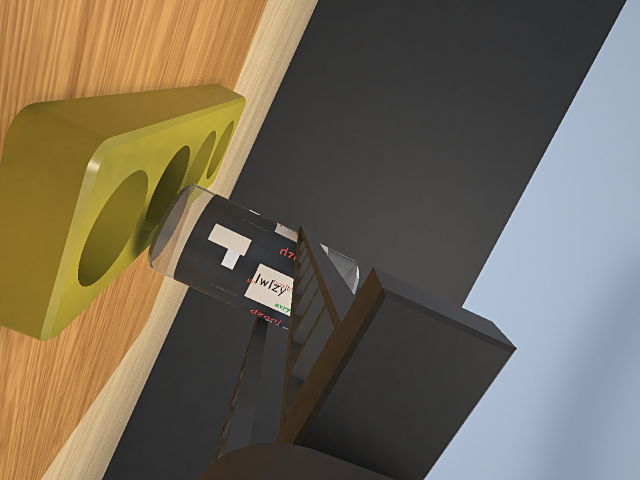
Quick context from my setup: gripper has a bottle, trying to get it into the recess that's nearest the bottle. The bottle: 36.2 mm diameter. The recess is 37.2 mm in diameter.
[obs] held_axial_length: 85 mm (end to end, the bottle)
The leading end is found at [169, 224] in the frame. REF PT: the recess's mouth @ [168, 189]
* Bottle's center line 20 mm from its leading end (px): [218, 246]
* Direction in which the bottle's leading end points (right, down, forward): [-0.89, -0.43, -0.15]
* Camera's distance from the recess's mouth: 17.0 cm
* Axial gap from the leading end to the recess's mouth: 6.8 mm
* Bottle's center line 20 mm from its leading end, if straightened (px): [218, 245]
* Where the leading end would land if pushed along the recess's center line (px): [152, 216]
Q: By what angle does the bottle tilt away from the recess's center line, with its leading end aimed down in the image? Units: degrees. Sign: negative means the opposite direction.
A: -1
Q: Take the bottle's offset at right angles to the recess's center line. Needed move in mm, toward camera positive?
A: -4.3 mm
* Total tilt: 1 degree
